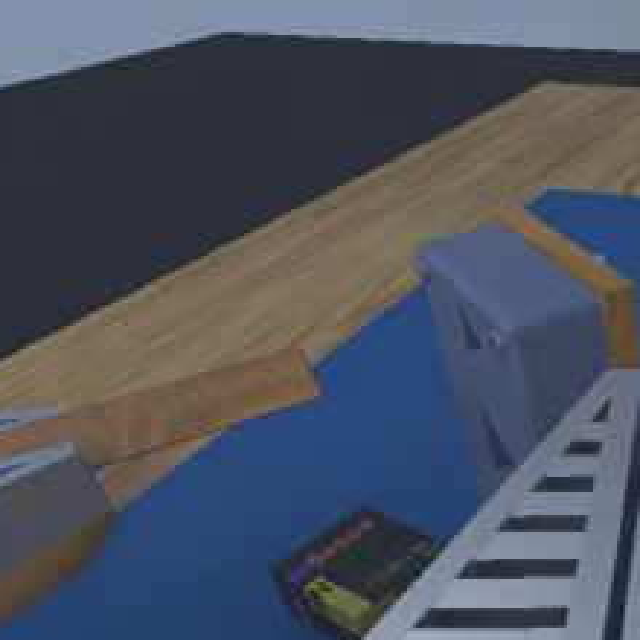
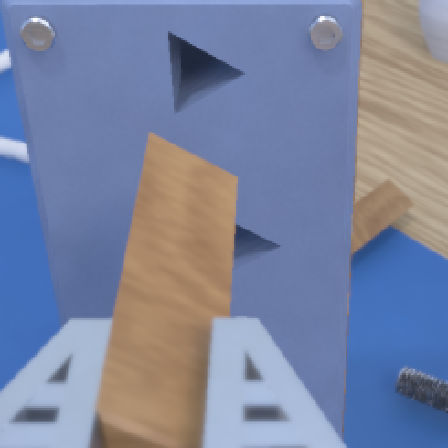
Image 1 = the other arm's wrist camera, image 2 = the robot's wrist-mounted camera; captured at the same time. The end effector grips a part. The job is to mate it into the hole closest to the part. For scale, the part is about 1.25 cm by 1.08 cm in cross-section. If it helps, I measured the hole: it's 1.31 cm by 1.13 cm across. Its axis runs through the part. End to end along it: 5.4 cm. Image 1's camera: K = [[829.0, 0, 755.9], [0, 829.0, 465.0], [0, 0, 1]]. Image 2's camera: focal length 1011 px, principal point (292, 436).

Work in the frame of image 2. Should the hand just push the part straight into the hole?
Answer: Yes. It's lined up and straight, so guide it straight in.
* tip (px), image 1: (315, 379)
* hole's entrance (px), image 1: (469, 332)
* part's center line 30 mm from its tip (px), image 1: (142, 432)
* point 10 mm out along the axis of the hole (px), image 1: (423, 346)
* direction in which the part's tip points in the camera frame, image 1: [0.80, -0.37, 0.47]
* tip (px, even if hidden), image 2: (182, 174)
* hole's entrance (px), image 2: (196, 73)
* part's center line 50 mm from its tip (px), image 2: (146, 434)
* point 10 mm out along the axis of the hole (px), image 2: (192, 102)
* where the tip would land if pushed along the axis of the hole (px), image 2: (195, 73)
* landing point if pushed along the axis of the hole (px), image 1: (469, 332)
